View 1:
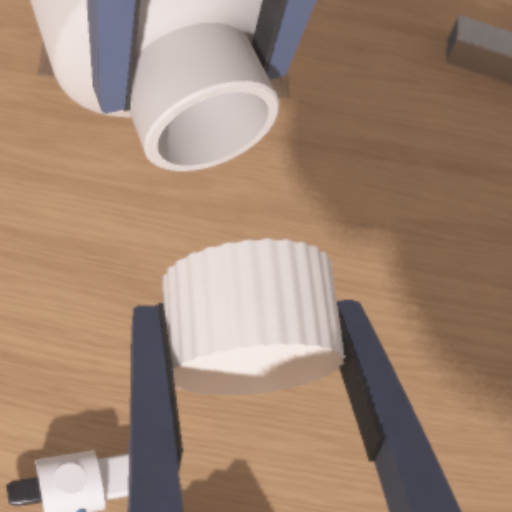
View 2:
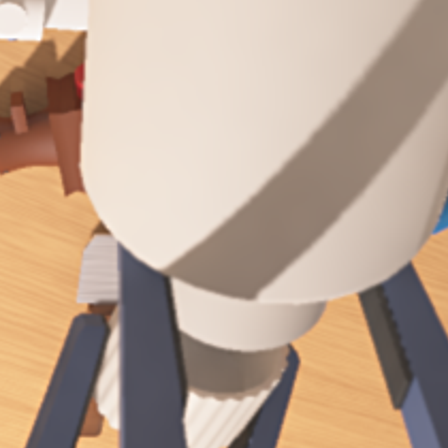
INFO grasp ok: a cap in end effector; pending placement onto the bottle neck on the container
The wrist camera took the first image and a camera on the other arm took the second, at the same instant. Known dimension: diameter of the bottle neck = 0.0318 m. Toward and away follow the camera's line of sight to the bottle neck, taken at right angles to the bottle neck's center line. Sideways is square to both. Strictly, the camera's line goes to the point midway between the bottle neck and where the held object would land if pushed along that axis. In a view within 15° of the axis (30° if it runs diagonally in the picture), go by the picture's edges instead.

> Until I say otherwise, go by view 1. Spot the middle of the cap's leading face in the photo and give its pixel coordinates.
(247, 275)

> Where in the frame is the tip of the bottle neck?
(213, 130)

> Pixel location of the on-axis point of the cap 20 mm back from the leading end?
(255, 363)

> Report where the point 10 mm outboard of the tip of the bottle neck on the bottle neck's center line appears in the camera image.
(229, 167)

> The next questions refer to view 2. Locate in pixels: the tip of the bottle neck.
(240, 283)

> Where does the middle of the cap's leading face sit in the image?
(206, 327)

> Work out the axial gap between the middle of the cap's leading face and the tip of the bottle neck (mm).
29.1 mm

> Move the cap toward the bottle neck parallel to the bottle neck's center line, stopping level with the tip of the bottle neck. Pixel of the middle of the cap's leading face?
(225, 226)

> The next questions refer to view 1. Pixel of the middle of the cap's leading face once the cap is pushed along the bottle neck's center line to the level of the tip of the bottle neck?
(203, 167)

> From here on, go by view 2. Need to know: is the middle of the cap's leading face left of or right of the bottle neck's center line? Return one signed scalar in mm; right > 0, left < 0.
-4.5

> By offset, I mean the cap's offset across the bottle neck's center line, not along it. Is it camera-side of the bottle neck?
No.

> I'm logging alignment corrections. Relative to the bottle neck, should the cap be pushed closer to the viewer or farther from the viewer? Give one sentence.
It should be pushed closer to the viewer.

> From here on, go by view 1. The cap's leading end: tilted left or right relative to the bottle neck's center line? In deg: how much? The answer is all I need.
right, 14 deg

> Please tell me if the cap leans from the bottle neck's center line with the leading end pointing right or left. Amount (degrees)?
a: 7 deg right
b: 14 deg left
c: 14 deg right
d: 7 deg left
c
